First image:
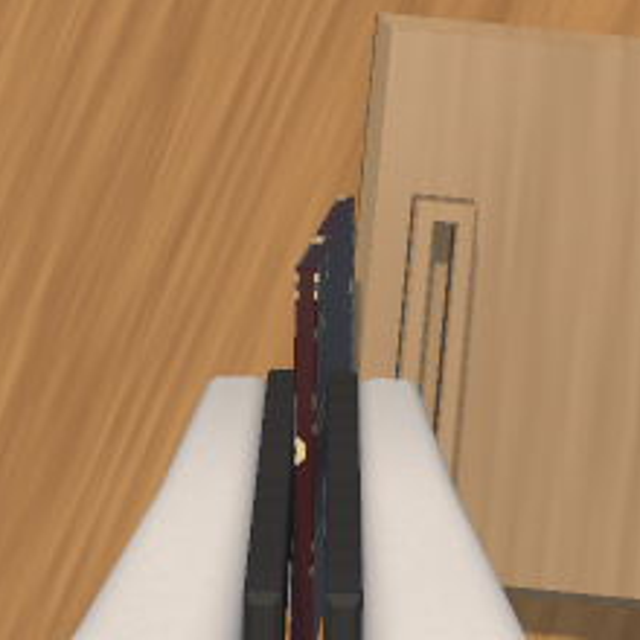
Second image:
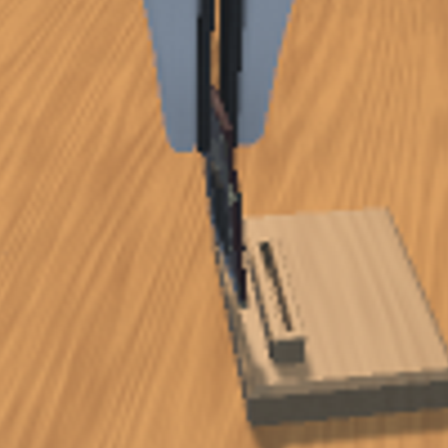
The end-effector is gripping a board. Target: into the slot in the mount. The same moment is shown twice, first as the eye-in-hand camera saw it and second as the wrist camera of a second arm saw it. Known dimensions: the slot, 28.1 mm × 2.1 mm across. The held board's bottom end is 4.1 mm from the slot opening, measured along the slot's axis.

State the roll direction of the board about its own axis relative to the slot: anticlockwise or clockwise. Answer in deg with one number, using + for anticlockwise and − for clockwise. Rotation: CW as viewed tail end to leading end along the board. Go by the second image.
5
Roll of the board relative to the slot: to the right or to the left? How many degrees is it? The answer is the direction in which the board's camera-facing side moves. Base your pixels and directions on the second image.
Right, 5°
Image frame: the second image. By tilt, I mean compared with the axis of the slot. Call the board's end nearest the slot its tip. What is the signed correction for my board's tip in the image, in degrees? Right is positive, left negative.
-4°
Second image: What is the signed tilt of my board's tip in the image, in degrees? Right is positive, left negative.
4°
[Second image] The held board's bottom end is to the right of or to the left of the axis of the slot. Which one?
Left
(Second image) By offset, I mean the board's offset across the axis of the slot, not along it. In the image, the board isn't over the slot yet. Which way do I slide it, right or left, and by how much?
Right, 9 mm
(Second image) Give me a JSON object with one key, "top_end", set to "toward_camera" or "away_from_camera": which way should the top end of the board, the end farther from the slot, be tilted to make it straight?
{"top_end": "away_from_camera"}
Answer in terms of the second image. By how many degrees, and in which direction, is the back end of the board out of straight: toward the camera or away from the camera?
3°, toward the camera
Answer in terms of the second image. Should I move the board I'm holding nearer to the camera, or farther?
I should move it nearer.
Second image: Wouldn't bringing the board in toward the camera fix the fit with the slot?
Yes
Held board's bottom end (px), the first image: (344, 346)
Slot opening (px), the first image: (431, 373)
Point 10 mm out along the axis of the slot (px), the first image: (437, 396)
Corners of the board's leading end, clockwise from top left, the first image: (338, 196), (355, 196), (351, 496), (333, 496)
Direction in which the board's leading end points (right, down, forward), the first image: [0.09, 0.01, 1.00]
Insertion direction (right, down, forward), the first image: [0.00, 0.04, 1.00]
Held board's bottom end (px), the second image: (228, 262)
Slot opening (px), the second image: (275, 284)
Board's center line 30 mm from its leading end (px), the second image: (214, 126)
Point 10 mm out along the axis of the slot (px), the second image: (276, 240)
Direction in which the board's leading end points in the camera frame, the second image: [0.06, 0.70, 0.72]
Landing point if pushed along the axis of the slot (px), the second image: (228, 280)
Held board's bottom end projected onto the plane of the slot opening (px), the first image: (344, 338)
